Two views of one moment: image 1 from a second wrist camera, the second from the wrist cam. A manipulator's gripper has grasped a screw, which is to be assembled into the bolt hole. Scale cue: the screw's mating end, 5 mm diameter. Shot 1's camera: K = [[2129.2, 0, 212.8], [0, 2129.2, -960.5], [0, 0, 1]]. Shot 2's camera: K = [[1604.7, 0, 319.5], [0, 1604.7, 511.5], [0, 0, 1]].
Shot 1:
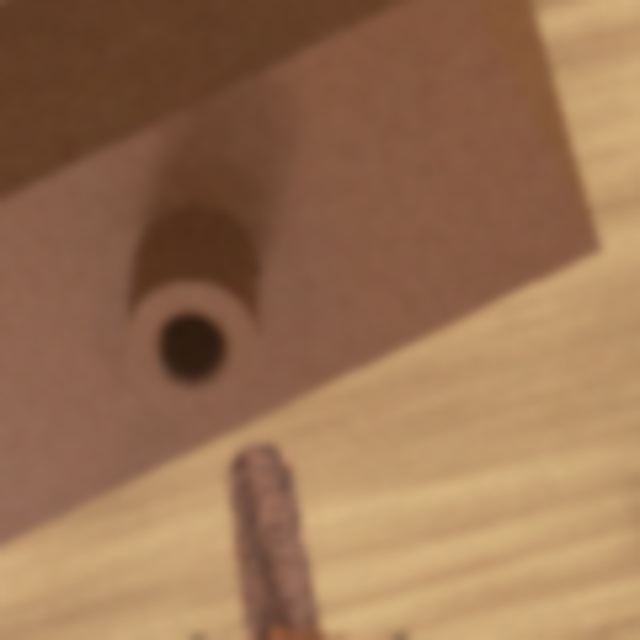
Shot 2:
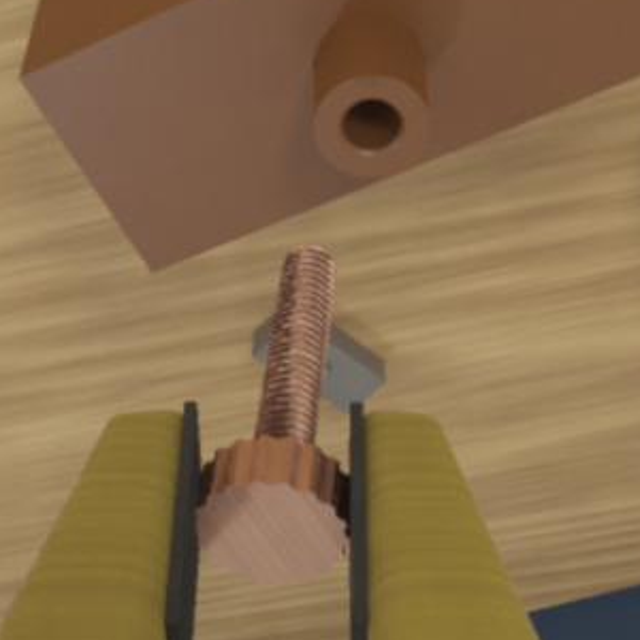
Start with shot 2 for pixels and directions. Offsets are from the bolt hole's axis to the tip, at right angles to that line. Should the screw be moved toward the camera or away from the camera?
toward the camera

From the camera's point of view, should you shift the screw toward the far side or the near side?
The near side

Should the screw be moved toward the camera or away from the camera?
toward the camera

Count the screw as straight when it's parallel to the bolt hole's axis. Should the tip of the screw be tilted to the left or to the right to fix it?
The tip should be tilted to the left.

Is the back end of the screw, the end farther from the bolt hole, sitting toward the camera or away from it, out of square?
Away from it

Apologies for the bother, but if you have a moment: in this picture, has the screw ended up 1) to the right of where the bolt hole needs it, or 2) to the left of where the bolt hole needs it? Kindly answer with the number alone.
2

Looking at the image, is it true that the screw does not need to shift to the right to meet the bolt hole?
No
